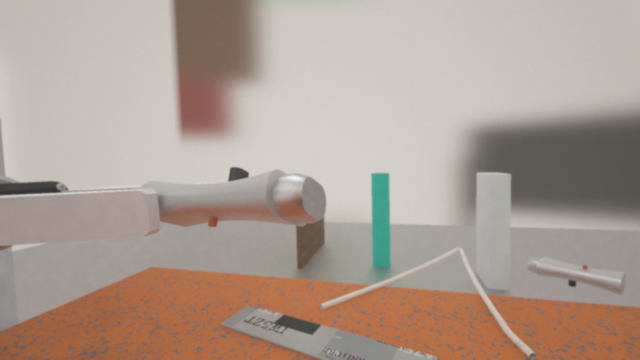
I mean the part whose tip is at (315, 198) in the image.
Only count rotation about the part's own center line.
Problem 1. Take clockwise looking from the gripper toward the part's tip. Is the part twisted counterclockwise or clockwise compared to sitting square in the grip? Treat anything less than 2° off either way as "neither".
Counterclockwise

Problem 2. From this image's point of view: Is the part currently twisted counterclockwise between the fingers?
No

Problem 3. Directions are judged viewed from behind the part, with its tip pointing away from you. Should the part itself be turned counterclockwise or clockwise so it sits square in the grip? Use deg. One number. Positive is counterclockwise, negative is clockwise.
-22

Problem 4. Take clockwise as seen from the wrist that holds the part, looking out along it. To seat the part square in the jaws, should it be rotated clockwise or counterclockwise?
Clockwise
